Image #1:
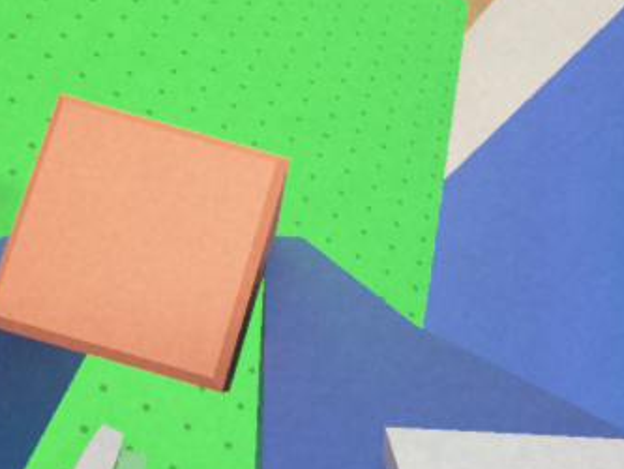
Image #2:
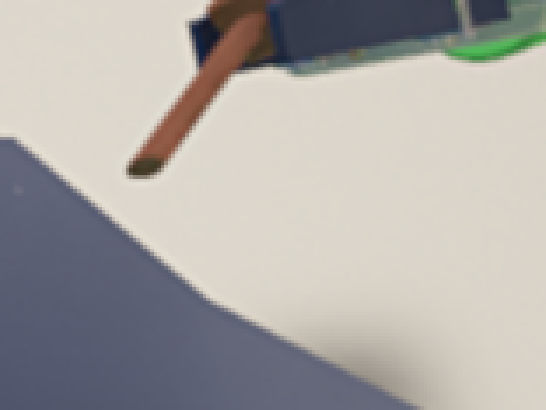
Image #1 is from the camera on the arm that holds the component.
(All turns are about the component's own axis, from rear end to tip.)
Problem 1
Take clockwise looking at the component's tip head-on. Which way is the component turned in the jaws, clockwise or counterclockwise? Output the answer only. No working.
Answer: Counterclockwise
